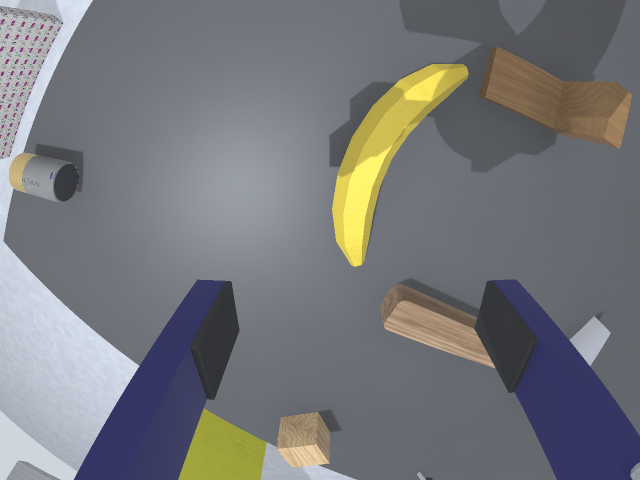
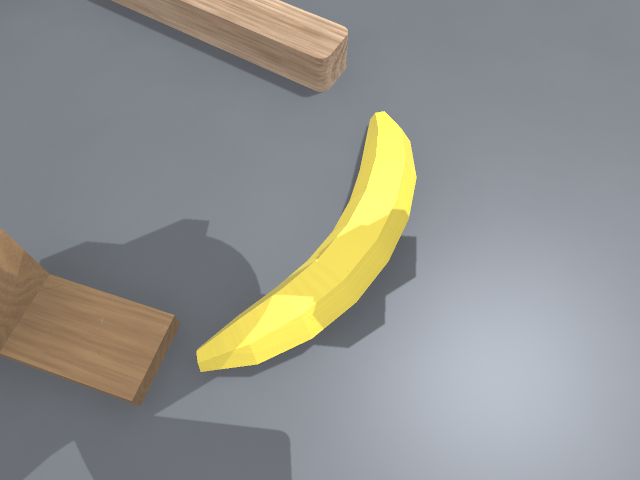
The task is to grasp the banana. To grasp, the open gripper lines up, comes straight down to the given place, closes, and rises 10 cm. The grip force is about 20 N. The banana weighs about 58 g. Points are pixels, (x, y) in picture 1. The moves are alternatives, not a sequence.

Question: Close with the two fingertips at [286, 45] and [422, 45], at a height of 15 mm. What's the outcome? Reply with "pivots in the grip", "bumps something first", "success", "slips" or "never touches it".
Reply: never touches it

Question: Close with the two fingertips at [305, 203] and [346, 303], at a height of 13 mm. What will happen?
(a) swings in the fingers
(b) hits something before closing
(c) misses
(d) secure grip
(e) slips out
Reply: c
